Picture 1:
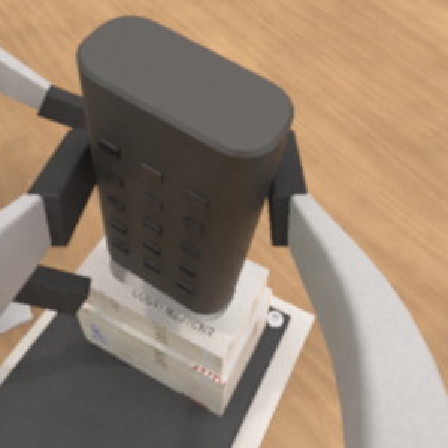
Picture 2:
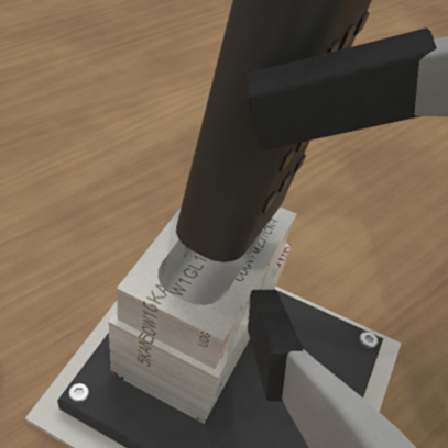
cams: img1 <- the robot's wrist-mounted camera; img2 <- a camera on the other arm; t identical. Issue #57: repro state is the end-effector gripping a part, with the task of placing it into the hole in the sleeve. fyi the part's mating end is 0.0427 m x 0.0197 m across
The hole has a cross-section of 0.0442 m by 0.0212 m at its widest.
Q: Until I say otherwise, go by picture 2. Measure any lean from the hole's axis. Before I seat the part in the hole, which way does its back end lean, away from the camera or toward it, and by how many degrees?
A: Away from the camera, by 5 degrees.
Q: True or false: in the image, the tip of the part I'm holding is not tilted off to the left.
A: False
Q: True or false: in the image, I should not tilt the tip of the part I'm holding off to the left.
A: True
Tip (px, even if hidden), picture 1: (171, 262)
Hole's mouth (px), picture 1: (171, 273)
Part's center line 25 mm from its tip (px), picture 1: (174, 225)
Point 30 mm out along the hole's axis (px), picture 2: (229, 170)
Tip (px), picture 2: (232, 214)
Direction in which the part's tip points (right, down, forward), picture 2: [-0.18, 0.64, 0.75]
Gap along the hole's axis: 13.7 mm
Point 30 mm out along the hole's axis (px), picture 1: (167, 223)
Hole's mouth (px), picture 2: (213, 248)
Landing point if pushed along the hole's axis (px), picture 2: (224, 247)
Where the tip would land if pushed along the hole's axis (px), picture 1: (173, 282)
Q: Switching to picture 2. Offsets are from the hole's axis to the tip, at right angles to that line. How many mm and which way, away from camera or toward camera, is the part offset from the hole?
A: 1.4 mm away from the camera.
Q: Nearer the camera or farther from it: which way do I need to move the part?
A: Nearer the camera.
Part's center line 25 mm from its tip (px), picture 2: (259, 137)
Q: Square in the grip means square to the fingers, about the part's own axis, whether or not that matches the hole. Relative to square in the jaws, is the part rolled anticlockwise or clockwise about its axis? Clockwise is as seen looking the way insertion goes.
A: Clockwise
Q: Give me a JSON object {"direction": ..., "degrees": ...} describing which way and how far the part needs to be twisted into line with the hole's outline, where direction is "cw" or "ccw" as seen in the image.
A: {"direction": "ccw", "degrees": 3}
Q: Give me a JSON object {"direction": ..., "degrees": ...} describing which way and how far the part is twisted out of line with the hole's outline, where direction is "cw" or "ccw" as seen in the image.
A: {"direction": "cw", "degrees": 3}
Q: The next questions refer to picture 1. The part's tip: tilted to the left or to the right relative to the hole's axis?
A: Left
